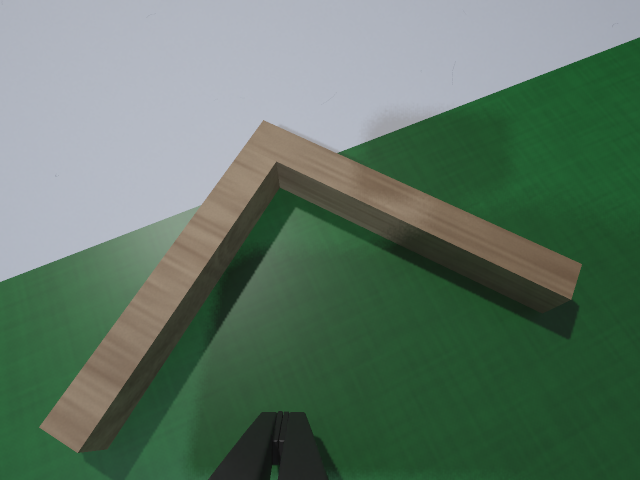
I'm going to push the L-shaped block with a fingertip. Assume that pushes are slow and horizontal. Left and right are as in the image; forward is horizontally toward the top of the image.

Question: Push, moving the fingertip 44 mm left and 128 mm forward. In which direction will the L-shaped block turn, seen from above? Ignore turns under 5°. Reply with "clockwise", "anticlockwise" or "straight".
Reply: clockwise
